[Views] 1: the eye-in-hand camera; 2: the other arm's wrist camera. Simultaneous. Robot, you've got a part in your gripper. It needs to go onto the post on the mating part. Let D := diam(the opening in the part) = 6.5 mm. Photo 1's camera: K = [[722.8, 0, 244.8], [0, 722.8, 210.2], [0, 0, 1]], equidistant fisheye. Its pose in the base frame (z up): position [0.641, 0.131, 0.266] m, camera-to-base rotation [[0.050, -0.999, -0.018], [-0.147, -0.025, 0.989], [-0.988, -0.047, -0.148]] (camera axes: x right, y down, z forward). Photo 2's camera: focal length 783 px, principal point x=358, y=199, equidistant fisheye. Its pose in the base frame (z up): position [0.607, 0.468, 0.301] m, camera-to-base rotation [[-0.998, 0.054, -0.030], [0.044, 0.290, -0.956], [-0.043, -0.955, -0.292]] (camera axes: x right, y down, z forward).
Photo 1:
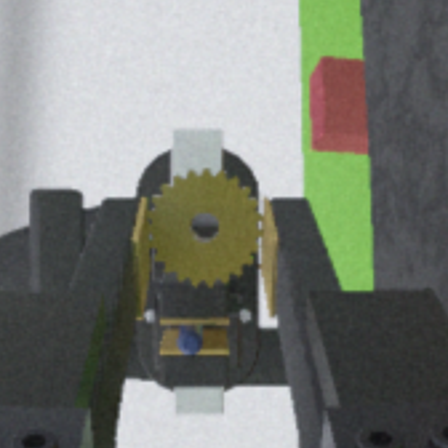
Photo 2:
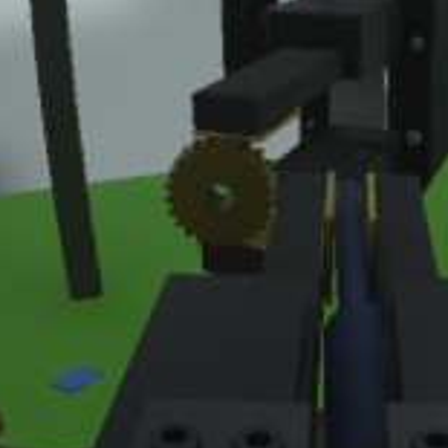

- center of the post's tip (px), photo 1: x=190, y=344
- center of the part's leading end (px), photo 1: x=205, y=224
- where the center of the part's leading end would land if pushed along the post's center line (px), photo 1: x=205, y=224
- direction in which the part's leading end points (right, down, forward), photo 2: [0.03, 0.41, -0.91]
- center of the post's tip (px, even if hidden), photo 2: x=346, y=189
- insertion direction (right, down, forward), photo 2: [0.05, 0.38, -0.93]

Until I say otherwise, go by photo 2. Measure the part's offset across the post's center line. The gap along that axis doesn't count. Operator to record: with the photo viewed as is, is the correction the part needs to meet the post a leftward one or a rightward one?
Rightward

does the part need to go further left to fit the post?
no
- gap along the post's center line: 5.2 mm
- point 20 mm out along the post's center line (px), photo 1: x=188, y=362
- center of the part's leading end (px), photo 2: x=218, y=198

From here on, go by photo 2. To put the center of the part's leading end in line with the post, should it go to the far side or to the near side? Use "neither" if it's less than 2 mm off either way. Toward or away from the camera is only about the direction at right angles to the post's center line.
near side

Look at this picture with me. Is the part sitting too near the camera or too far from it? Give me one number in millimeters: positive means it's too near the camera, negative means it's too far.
-7.8 mm
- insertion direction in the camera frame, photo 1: [-0.06, -0.02, 1.00]
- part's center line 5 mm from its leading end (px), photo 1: x=205, y=226
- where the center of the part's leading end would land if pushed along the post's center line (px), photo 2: x=216, y=207

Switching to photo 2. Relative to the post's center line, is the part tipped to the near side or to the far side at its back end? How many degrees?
near side, 2°
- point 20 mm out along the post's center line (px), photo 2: x=343, y=159

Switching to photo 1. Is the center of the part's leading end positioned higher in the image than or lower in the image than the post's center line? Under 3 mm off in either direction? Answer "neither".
higher

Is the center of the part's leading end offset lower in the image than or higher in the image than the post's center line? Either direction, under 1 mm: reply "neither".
higher
